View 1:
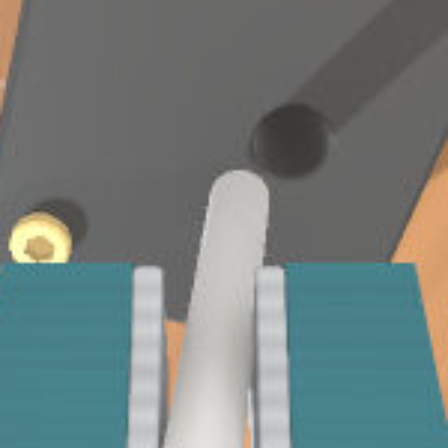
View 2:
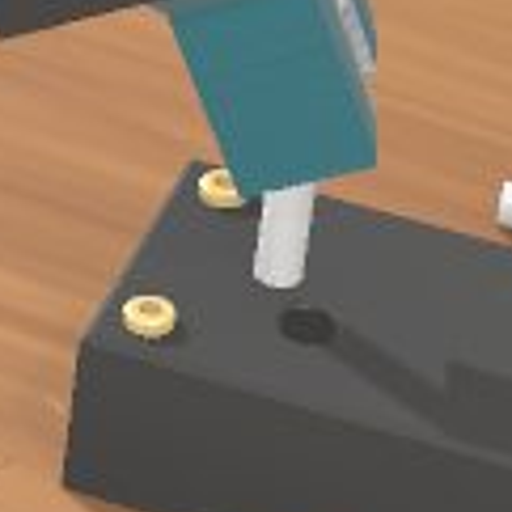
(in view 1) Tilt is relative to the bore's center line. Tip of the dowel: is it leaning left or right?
Right.

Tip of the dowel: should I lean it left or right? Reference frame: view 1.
Left.

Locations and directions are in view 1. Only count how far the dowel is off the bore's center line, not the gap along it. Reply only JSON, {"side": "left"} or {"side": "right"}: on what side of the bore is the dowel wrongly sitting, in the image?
{"side": "left"}

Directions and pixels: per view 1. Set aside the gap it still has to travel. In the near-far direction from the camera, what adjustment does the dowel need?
Move it nearer the camera.
